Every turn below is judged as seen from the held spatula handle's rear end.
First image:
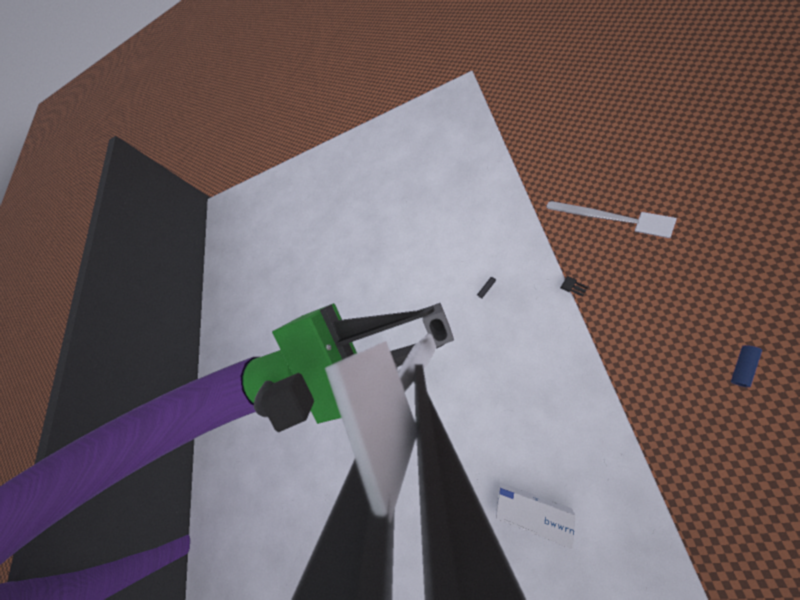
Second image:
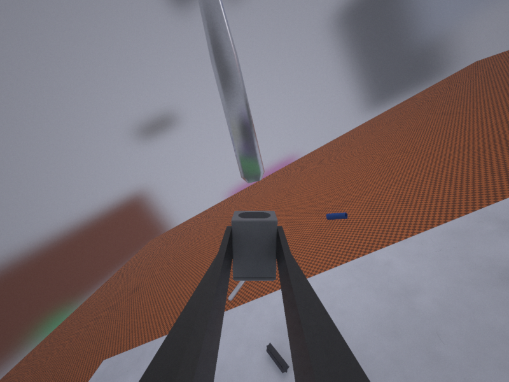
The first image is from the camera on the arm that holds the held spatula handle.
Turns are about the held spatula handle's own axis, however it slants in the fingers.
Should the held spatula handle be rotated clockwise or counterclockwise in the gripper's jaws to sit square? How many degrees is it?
20° clockwise
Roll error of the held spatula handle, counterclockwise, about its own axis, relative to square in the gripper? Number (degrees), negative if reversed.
20
